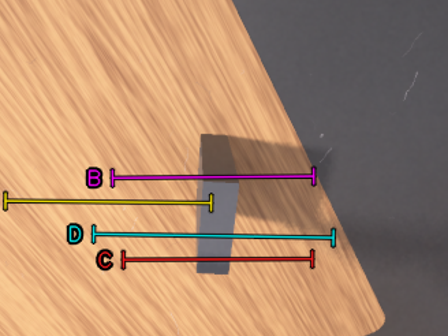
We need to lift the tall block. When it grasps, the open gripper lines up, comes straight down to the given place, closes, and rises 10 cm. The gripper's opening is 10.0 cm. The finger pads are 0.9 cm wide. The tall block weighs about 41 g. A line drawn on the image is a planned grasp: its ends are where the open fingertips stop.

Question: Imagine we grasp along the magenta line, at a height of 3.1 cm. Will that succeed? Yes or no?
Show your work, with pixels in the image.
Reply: Open fingertips: (112, 177) and (313, 176)
Way in: clear.
The fingers overlap it by 4.0 cm from their tips.
Width at the pads: 1.4 cm
Once gripped, the pads press on it head-on.
Weight: about 41 g
Center of mass: (213, 197), 0.9 cm horizontally from the middle of where it's gripped
The pads can hold that.
Answer: Yes
